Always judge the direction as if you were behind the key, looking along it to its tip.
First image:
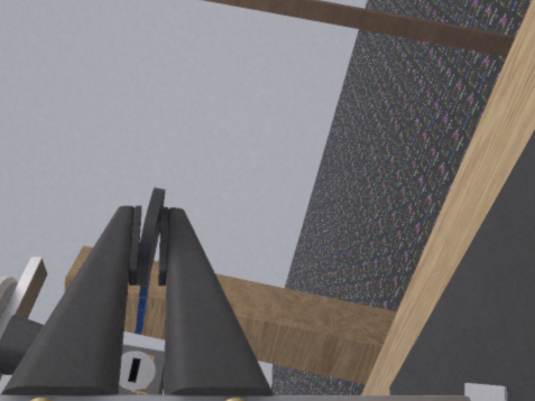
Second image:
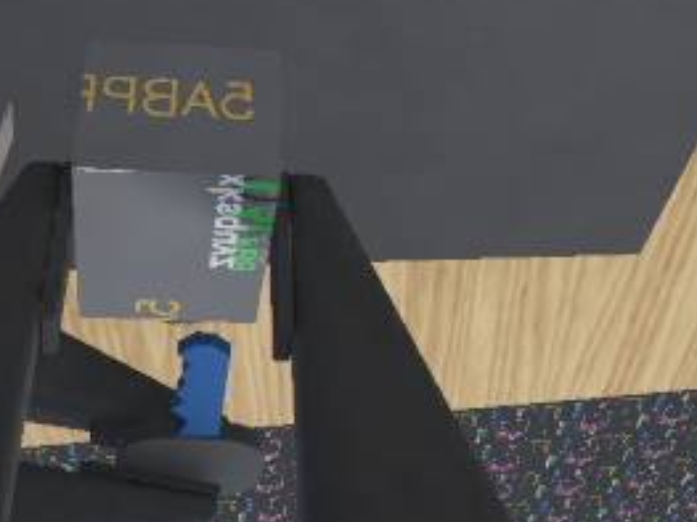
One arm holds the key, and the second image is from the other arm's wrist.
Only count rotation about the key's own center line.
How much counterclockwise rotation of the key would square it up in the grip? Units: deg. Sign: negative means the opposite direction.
+8
